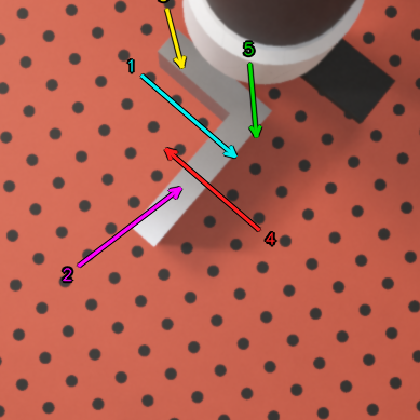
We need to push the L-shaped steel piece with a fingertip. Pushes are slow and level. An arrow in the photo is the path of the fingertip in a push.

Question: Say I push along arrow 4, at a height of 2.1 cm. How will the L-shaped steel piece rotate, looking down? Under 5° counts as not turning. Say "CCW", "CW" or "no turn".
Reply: CW
